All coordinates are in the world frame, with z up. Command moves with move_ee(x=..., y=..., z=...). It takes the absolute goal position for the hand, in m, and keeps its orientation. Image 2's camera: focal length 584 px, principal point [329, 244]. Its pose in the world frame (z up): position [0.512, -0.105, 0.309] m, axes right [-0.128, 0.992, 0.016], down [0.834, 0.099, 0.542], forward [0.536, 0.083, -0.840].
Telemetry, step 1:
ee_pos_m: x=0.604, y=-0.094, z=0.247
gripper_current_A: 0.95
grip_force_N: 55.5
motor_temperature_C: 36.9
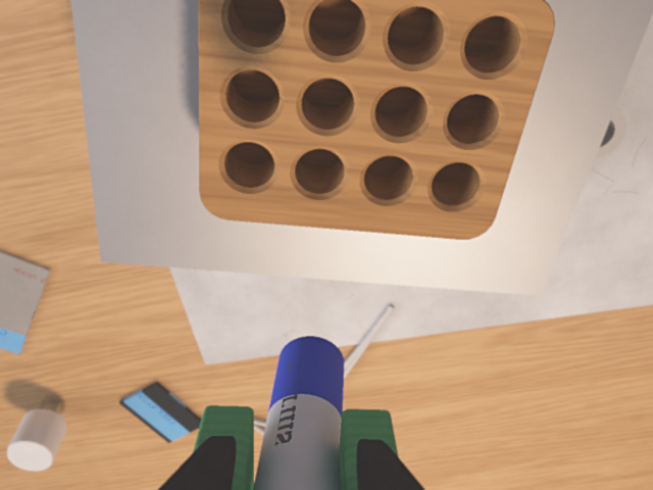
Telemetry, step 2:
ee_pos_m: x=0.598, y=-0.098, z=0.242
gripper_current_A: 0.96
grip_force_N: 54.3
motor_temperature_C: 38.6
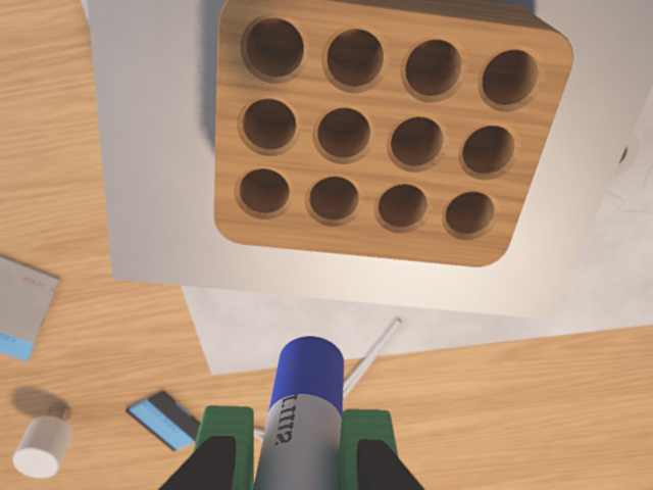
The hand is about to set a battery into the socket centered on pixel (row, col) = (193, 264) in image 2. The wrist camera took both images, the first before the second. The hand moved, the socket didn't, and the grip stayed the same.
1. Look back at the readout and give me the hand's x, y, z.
x=0.598, y=-0.098, z=0.242
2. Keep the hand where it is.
move_ee(x=0.598, y=-0.098, z=0.242)
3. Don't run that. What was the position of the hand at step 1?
x=0.604, y=-0.094, z=0.247
